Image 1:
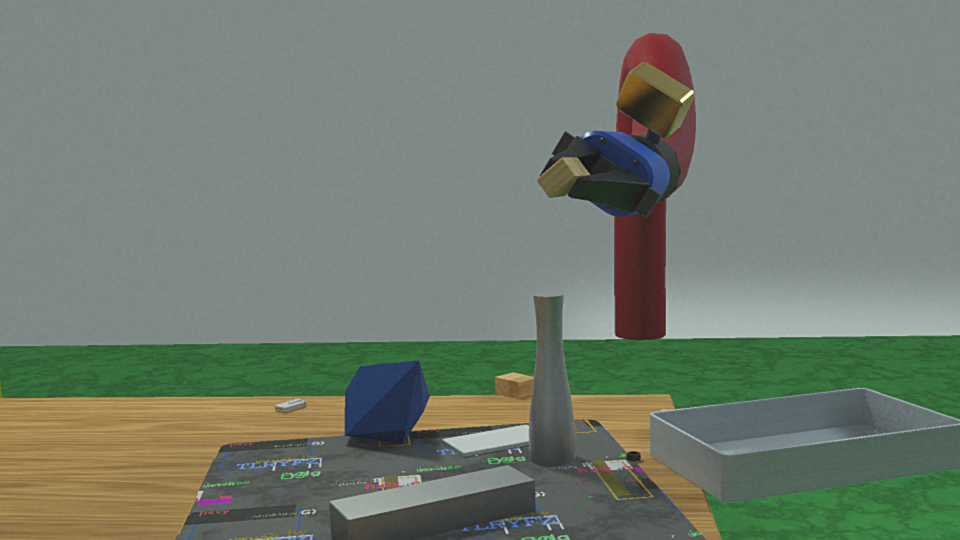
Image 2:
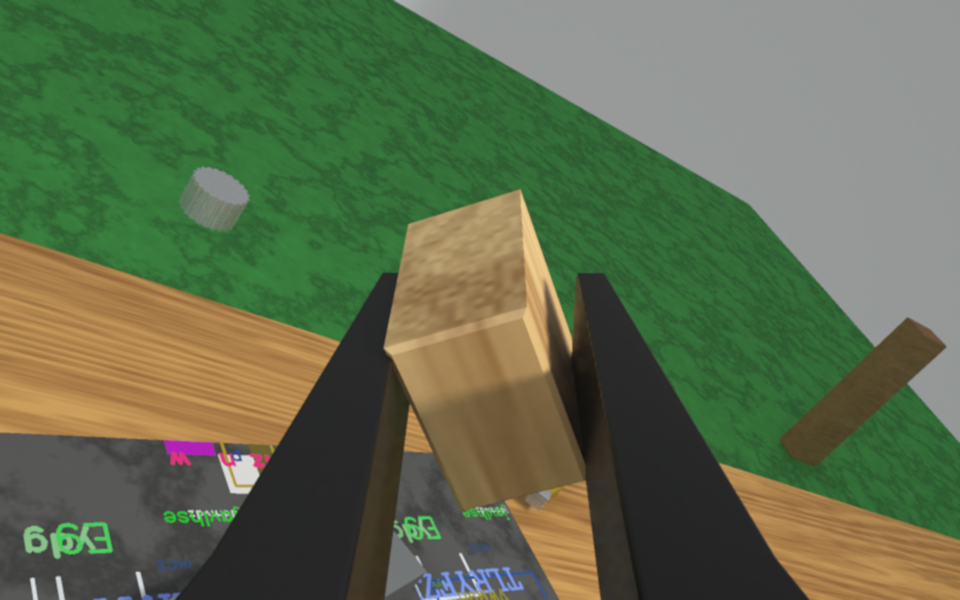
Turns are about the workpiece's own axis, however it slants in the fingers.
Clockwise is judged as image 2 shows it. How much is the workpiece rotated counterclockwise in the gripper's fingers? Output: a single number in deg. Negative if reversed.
19
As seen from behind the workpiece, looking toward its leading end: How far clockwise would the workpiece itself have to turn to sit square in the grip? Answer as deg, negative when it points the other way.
19
